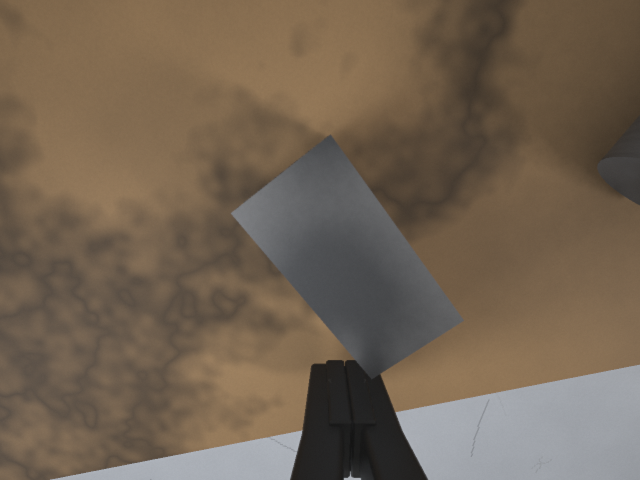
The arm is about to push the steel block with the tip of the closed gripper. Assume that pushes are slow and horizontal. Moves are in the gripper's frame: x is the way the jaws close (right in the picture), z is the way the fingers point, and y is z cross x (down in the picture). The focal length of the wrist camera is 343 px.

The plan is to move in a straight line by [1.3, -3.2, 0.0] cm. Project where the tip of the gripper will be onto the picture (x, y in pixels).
[387, 297]

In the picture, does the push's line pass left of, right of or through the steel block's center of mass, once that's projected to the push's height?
Right of it

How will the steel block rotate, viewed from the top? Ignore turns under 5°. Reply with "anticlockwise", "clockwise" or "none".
anticlockwise

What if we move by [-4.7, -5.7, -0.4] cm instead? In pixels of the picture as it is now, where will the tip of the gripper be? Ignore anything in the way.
[180, 219]
